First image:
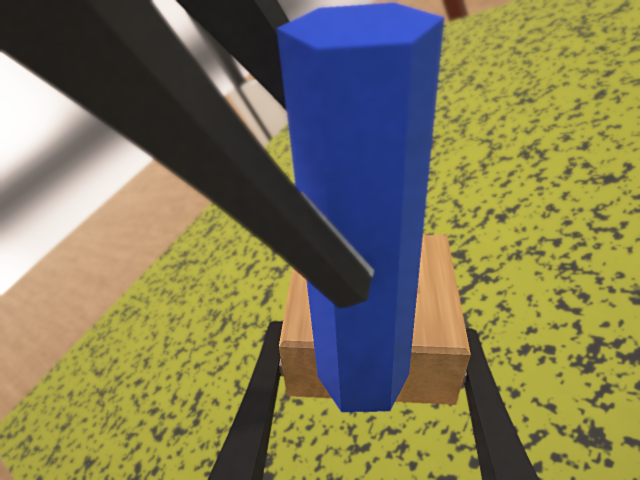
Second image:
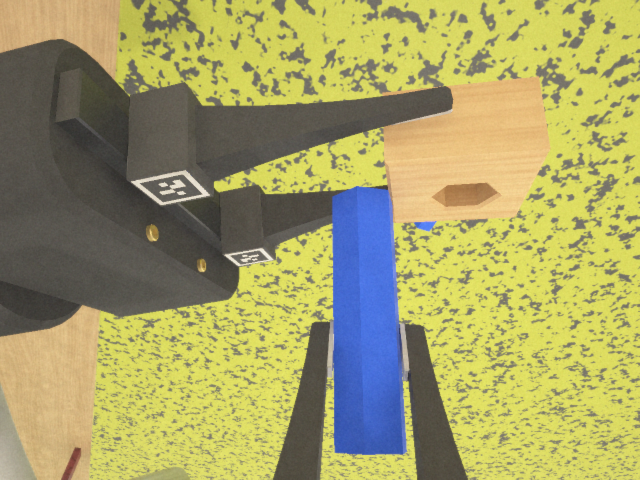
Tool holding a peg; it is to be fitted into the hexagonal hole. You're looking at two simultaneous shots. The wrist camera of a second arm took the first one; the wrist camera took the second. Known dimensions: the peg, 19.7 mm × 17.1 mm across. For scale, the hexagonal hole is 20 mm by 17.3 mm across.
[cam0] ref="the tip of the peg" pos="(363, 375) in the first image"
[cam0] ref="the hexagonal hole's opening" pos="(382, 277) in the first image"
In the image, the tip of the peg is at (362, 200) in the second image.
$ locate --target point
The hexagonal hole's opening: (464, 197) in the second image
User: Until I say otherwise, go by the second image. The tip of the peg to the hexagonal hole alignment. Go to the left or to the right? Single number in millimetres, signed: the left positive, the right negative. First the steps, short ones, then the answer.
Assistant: Tip at (362, 200), hexagonal hole at (464, 197)
Gap along the axis ≈ 1.1 mm
Pushed straight in, it lands at (362, 197)
Its miss has a component of 101.4 px to the left
Scale that way ≈ 3.29 px/mm
Offset = 101.4 / 3.29 = 30.8 mm
Final answer: -30.8
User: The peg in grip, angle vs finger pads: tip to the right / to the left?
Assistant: left
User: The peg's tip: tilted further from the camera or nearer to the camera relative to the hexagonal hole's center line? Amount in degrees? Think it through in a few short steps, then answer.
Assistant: Tip at (362, 200)
50 mm back along its center line: (368, 366)
If it were straight, that would be at (364, 366)
The difference has a component of 0.7 px nearer to the camera
At about 0.51 px/mm, that's 0.7 / 0.51 = 1.4 mm
Its rear end leans asin(1.4 / 50) = 2° that way, so its tip points further from the camera
Final answer: 2 deg further
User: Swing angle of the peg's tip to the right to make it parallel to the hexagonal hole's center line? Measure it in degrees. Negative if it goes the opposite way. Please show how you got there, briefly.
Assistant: Tip at (362, 200)
50 mm back along its center line: (368, 366)
If it were straight, that would be at (364, 366)
The difference has a component of 4.9 px to the right
At about 3.65 px/mm, that's 4.9 / 3.65 = 1.3 mm
Its rear end leans asin(1.3 / 50) = 1° that way, so its tip points to the left
Final answer: 1
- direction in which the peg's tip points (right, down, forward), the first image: [0.07, 0.77, 0.64]
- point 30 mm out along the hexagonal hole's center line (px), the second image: (472, 293)
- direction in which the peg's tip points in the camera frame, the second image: [0.00, -0.93, 0.36]
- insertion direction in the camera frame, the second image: [0.02, -0.94, 0.33]
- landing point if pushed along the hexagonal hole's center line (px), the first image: (363, 378)
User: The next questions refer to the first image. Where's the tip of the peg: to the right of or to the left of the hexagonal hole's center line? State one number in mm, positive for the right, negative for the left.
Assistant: -3.1
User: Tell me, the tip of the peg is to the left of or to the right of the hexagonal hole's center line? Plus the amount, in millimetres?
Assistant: 3.1 mm left
